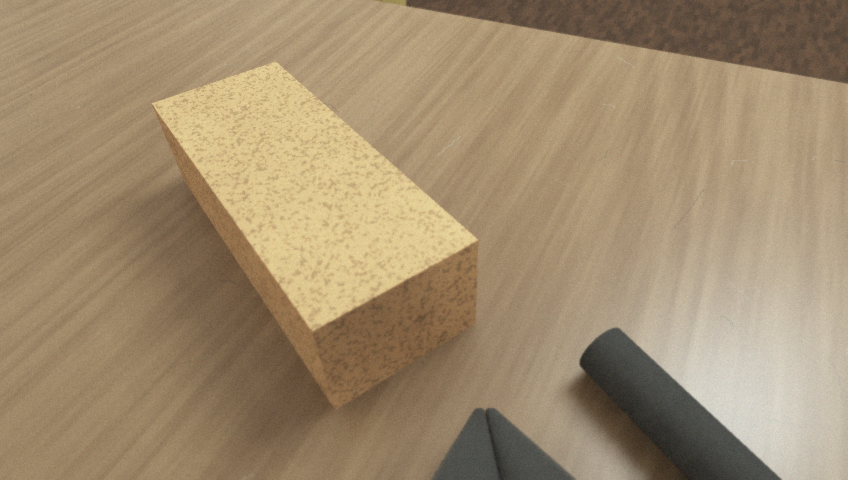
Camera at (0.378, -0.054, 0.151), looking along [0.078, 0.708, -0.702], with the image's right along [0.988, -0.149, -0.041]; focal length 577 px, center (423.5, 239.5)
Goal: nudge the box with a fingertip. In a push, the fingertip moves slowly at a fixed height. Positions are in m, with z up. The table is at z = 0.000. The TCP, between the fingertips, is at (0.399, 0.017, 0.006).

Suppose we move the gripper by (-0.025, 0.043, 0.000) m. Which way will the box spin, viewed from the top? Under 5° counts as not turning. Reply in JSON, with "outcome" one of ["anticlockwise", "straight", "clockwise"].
{"outcome": "straight"}
